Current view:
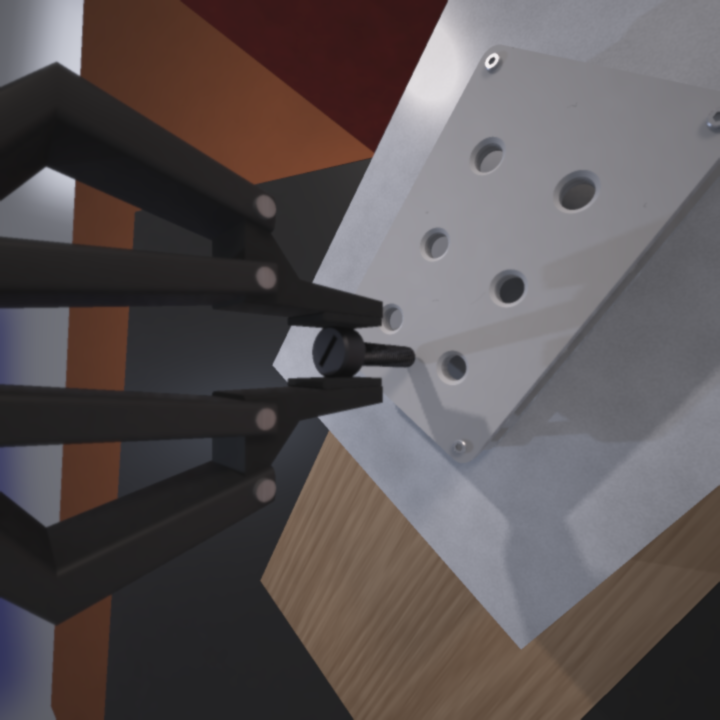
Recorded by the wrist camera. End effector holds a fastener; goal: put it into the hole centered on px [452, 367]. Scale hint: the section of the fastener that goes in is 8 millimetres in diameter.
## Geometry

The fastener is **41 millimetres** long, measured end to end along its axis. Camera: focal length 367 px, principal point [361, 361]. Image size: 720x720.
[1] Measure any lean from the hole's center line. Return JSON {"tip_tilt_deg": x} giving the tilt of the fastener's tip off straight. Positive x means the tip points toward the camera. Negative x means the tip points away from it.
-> {"tip_tilt_deg": 4}
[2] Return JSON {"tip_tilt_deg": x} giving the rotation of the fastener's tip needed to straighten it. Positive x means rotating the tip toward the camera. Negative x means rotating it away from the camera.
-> {"tip_tilt_deg": -4}
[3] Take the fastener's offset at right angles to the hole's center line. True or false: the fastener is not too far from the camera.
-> False
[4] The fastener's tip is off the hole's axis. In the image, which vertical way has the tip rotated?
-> Down
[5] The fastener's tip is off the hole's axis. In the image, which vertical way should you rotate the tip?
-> Up
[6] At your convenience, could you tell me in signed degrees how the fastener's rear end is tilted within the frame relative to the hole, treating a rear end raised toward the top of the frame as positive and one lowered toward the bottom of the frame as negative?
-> +2°
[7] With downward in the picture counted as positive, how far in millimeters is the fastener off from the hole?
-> -4.0 mm
